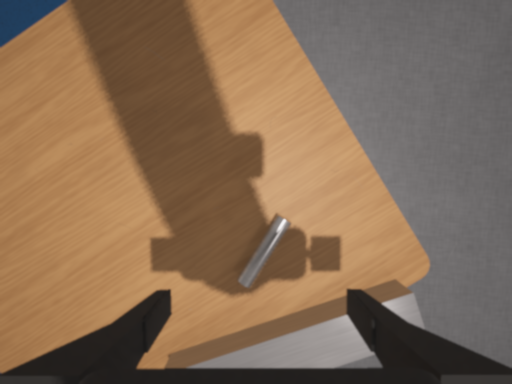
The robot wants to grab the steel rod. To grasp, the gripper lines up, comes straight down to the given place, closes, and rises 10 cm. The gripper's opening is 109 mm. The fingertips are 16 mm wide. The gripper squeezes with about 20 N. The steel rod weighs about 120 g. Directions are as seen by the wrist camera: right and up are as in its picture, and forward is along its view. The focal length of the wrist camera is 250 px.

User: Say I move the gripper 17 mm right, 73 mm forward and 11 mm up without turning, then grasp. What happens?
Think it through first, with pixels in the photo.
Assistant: Open fingertips: (216, 255) and (335, 254)
Their height above the table: 19 mm
Way in: clear.
Between the pads: nothing. They close 3 mm short of it.
Answer: The fingers miss it, and close on air.

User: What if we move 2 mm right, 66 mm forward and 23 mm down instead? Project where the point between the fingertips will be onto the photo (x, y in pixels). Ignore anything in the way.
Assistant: (260, 294)

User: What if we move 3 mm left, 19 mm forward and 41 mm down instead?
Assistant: (254, 348)

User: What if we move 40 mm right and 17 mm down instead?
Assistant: (322, 328)

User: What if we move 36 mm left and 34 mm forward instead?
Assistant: (210, 281)

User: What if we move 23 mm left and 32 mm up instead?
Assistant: (221, 249)

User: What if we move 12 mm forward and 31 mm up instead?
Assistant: (258, 246)

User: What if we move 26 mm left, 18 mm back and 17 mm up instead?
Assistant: (210, 285)
